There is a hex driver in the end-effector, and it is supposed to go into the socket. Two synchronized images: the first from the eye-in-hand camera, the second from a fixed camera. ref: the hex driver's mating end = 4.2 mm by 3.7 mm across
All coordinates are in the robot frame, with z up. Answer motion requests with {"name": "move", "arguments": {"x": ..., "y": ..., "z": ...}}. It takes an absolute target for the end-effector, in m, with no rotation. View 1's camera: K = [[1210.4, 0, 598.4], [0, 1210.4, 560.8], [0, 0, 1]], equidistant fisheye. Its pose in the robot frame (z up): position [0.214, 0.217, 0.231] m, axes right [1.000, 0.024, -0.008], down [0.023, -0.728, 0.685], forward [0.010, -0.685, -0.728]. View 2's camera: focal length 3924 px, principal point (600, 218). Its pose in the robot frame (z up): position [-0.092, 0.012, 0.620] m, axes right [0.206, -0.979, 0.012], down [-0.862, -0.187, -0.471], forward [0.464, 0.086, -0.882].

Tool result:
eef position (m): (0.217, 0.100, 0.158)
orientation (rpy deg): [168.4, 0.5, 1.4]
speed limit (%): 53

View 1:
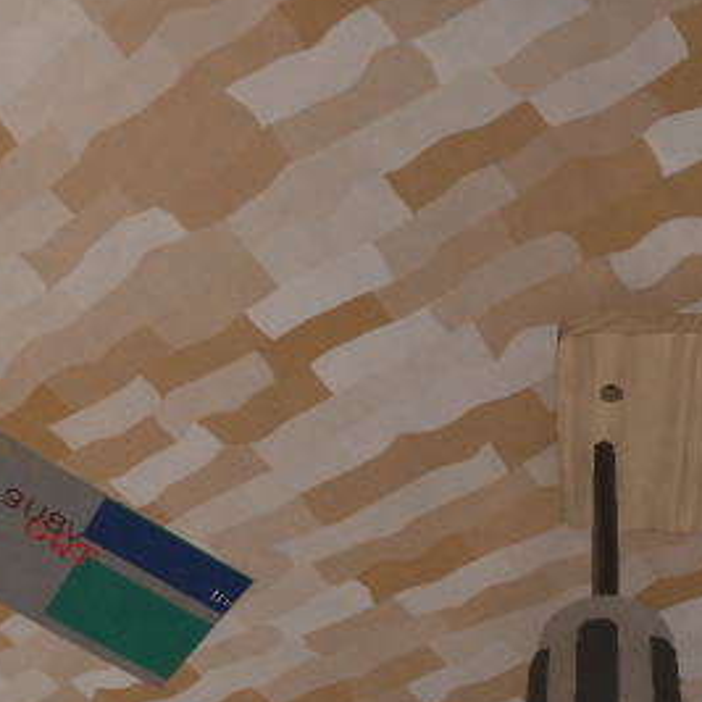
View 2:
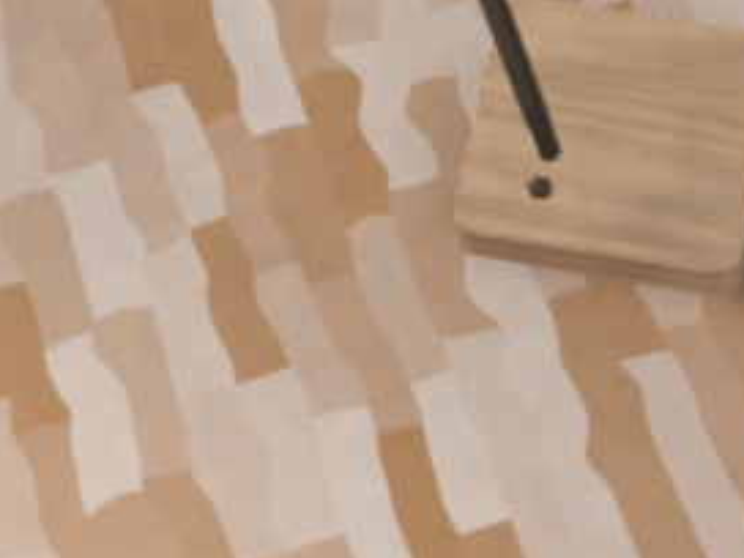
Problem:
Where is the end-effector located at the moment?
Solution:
(0.217, 0.100, 0.158)
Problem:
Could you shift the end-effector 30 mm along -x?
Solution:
{"name": "move", "arguments": {"x": 0.187, "y": 0.100, "z": 0.158}}
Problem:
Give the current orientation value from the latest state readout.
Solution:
[168.4, 0.5, 1.4]
